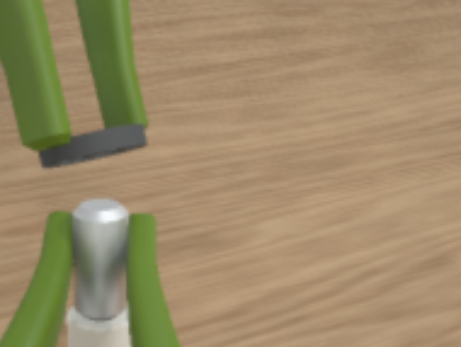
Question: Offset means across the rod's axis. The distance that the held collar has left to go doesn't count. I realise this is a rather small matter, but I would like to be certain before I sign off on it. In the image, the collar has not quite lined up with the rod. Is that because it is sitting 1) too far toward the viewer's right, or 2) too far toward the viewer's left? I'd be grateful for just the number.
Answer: 2
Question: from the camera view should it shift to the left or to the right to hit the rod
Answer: to the right
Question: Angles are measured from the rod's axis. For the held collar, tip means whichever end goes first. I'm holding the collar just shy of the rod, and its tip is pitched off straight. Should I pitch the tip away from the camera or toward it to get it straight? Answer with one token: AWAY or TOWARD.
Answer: AWAY
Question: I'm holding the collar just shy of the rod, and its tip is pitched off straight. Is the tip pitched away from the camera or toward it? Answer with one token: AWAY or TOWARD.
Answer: TOWARD
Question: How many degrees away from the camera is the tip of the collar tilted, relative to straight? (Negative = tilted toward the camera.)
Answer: -17°
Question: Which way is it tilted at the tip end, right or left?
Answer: right
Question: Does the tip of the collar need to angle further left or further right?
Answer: Further left
